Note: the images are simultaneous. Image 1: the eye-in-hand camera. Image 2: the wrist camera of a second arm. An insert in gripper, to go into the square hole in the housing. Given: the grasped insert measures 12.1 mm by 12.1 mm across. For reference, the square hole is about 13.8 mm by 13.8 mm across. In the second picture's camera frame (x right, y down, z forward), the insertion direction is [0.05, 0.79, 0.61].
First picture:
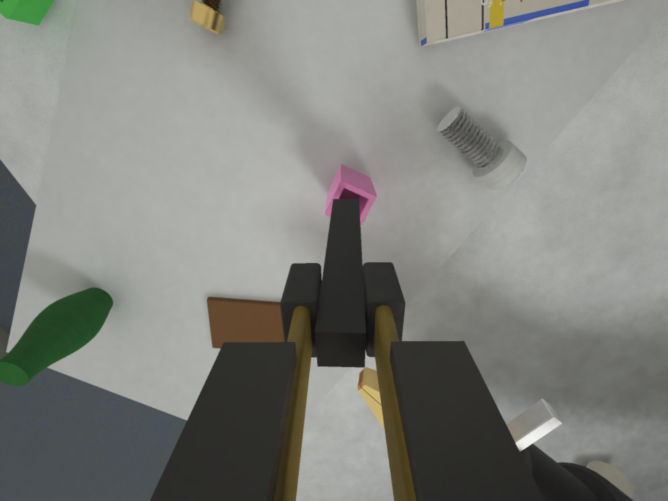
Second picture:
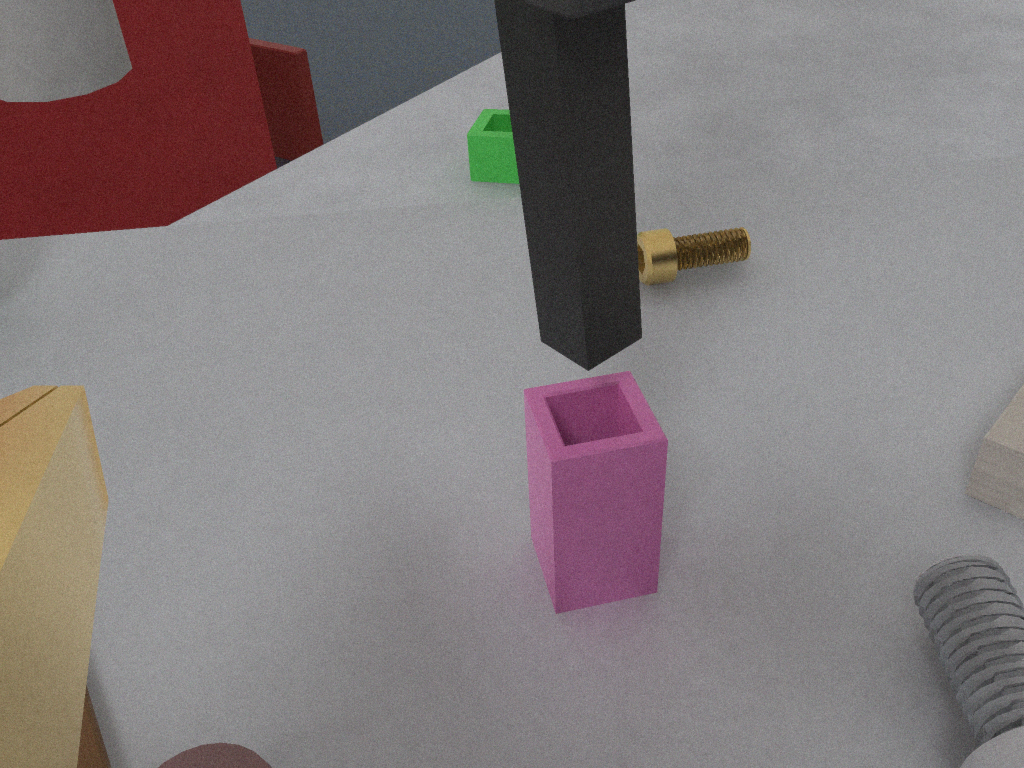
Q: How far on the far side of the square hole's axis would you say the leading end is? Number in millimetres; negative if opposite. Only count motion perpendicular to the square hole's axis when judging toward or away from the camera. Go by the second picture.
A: 3
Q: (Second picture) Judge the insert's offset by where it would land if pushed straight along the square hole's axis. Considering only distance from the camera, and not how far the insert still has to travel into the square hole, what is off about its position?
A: It is too far from the camera
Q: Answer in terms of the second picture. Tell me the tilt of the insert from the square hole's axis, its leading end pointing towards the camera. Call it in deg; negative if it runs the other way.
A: -1
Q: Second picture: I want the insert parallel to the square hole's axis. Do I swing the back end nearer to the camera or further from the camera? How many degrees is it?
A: further, 1°
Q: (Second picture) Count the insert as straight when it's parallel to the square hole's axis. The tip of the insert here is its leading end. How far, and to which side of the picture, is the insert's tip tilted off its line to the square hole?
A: 5° to the right
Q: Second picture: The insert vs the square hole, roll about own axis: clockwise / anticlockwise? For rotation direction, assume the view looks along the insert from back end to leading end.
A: anticlockwise
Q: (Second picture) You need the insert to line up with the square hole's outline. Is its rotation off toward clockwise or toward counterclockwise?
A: It's off toward counterclockwise.
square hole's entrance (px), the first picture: (350, 205)
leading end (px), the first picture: (346, 211)
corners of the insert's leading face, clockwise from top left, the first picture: (333, 199), (359, 198), (358, 222), (333, 222)
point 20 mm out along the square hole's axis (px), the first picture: (351, 219)
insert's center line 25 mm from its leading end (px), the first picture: (345, 235)
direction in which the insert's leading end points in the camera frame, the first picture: [0.05, -0.51, 0.86]
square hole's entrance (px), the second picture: (593, 412)
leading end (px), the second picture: (591, 339)
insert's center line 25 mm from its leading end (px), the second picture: (578, 207)
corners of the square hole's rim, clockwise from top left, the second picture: (545, 395), (618, 382), (643, 429), (565, 444)
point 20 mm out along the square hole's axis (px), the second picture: (593, 316)
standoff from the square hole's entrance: 13 mm
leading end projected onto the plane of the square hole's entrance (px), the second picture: (590, 401)
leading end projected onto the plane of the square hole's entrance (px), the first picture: (345, 202)
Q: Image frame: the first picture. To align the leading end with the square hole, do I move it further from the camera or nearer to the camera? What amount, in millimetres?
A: further, 2 mm
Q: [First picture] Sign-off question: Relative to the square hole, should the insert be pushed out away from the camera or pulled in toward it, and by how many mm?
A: Out away from the camera, 2 mm
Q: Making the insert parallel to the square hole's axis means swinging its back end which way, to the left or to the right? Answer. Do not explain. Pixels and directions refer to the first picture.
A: right
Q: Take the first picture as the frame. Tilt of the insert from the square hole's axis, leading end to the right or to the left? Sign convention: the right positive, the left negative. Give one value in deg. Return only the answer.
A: 2
